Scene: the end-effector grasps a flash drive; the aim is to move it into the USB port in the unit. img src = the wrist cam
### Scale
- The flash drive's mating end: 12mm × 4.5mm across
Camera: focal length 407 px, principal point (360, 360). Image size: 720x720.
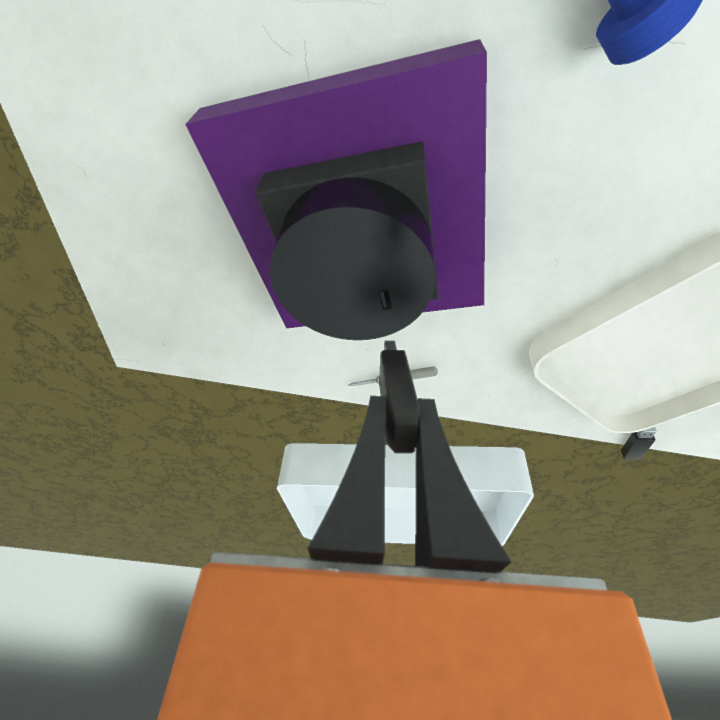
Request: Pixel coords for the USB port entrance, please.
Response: (385, 300)
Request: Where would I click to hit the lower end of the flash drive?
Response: (388, 352)
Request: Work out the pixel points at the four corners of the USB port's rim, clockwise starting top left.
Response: (378, 291), (388, 289), (392, 309), (382, 310)
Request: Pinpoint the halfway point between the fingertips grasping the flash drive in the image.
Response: (400, 404)
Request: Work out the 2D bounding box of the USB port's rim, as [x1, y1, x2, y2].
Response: [378, 289, 392, 310]
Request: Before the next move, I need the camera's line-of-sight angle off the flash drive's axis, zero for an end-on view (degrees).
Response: 31.6
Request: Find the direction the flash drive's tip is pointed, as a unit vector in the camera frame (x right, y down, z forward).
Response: [-0.04, -0.53, 0.85]
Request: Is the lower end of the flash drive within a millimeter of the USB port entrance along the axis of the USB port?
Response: no
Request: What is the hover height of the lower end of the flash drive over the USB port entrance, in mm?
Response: 33.1
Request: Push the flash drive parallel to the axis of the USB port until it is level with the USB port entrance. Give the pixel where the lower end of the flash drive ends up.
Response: (390, 300)
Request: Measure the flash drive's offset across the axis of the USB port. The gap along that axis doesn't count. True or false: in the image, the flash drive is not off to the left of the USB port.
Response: True
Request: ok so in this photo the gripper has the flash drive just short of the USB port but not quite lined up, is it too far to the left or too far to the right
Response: too far to the right
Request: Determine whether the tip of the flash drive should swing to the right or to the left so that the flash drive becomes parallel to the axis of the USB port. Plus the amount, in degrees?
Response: 6.0° right
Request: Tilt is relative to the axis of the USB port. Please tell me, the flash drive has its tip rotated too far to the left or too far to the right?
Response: Too far to the left.
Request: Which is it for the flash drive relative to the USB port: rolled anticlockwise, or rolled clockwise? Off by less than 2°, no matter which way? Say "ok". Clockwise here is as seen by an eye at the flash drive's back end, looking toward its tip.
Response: clockwise
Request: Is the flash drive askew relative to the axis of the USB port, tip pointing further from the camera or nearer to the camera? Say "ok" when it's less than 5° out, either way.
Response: further
